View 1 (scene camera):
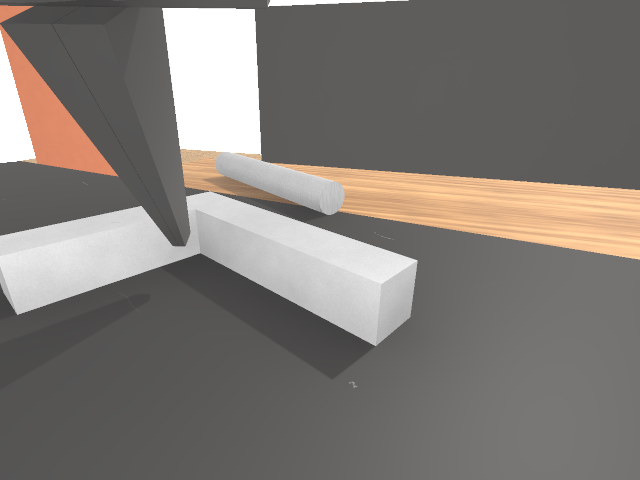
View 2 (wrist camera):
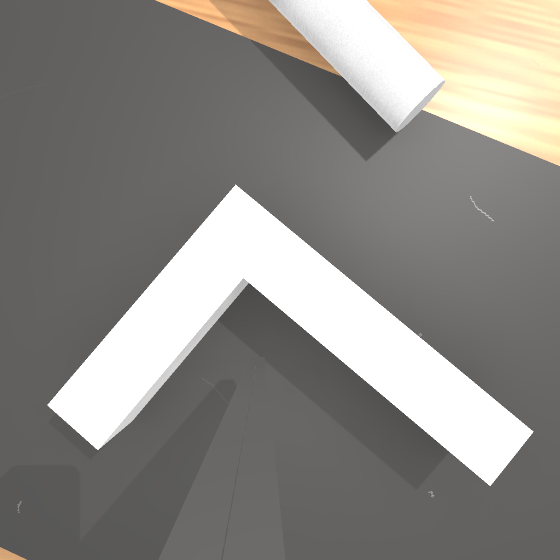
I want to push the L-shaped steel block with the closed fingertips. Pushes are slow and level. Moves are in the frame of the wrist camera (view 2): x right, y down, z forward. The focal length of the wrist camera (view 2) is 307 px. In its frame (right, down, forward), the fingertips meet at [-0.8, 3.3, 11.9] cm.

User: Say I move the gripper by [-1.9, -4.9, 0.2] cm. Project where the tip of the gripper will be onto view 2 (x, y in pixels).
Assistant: [211, 238]

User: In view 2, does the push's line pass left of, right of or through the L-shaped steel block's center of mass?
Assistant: Left of it

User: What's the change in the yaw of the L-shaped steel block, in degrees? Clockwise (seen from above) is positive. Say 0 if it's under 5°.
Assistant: 8
